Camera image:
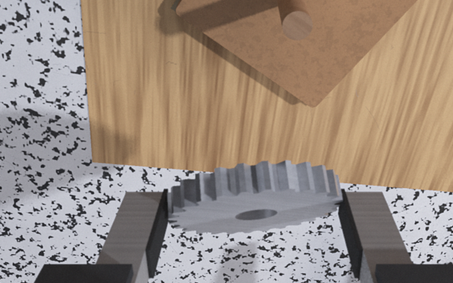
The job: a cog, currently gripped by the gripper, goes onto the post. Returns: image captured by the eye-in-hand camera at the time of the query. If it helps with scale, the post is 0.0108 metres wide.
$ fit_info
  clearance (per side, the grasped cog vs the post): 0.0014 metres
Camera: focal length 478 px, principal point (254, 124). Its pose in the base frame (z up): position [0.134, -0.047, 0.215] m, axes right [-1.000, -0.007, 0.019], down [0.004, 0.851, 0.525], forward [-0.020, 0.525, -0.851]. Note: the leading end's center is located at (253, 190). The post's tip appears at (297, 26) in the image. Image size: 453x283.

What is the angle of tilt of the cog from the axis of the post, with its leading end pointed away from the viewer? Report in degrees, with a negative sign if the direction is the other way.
-35

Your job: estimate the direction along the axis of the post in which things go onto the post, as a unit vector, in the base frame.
[0.00, 0.00, -1.00]

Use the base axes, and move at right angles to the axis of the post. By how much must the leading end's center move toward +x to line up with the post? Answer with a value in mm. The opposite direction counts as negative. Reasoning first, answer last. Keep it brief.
Move to the right ≈ 21.4 mm, along [-0.99, -0.13, 0.00]
Move away from the viewer ≈ -38.8 mm, along [-0.13, 0.99, 0.00]
x: 21.4 × -0.99 + -38.8 × -0.13 = -16.1 mm
Answer: -16.1

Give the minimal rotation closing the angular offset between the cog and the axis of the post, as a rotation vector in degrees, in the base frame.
[34, 6, 0]

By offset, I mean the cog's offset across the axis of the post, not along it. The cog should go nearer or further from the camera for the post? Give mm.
Nearer, 38.8 mm.

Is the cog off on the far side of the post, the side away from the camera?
Yes
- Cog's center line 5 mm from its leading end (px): (255, 205)
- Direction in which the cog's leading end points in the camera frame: [-0.11, -0.91, 0.40]

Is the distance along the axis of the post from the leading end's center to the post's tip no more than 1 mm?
No
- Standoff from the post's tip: 39.7 mm
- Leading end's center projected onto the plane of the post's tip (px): (251, 125)
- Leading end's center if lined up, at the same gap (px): (311, 75)
